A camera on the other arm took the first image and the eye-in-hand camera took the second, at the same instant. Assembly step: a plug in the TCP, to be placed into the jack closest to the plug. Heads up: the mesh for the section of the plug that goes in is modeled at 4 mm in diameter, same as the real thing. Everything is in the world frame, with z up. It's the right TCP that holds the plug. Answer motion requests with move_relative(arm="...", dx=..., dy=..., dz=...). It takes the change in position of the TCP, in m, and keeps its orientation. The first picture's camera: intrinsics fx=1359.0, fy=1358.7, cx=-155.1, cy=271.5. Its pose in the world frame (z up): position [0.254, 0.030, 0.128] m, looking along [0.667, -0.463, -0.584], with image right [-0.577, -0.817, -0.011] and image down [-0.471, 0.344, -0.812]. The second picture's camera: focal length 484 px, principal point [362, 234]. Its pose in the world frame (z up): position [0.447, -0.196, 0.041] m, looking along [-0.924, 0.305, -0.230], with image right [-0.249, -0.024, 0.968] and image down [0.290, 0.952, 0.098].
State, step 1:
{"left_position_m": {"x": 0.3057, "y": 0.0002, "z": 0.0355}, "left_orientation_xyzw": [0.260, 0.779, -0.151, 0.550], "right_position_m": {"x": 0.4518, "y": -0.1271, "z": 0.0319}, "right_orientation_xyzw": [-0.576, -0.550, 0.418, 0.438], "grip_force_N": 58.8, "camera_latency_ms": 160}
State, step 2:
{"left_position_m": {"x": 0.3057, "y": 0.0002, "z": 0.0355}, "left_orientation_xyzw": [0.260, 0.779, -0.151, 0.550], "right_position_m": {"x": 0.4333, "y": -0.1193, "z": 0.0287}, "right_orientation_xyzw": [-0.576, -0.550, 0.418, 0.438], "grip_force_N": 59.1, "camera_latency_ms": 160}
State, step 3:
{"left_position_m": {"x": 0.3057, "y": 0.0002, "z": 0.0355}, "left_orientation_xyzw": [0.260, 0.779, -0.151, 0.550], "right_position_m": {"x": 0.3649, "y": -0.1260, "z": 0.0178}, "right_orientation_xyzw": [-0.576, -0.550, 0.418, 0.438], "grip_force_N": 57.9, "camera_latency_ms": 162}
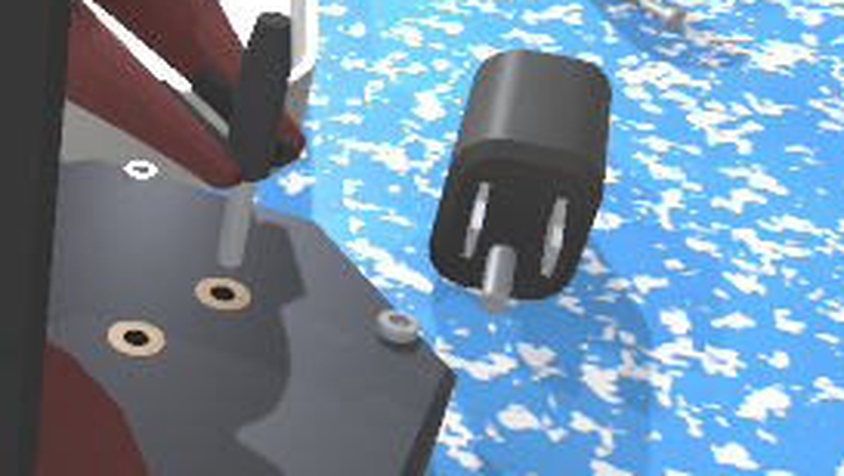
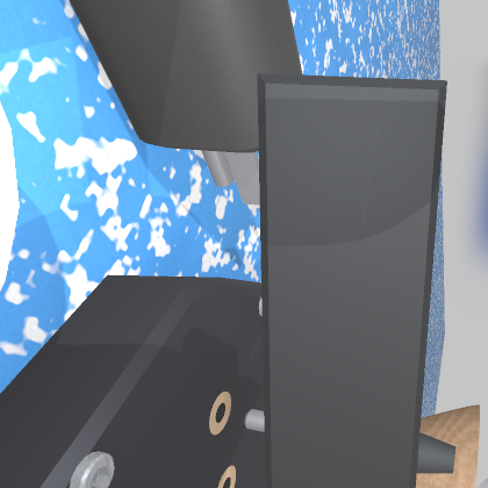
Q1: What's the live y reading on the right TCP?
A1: -0.1260 m
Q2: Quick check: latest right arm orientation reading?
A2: [-0.576, -0.550, 0.418, 0.438]
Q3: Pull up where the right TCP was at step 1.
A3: {"x": 0.4518, "y": -0.1271, "z": 0.0319}
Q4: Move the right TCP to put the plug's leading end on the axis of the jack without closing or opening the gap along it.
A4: move_relative(arm="right", dx=0.0000, dy=0.0000, dz=0.0000)
